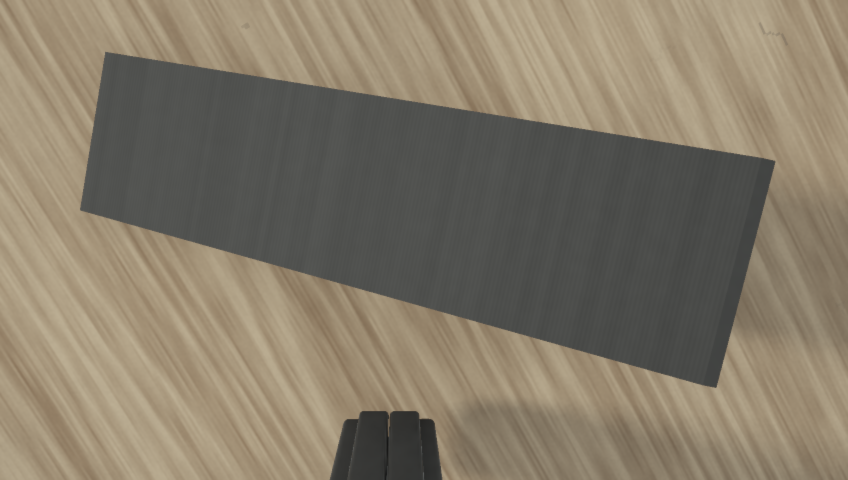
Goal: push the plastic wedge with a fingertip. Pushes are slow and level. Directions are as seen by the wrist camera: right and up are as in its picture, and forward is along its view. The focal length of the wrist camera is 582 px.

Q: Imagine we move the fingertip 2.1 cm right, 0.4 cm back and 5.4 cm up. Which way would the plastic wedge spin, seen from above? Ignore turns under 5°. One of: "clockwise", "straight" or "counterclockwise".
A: counterclockwise

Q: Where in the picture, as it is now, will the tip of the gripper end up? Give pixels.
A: [498, 172]

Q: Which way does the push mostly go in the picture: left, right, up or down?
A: up

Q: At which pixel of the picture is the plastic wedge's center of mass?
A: [447, 208]
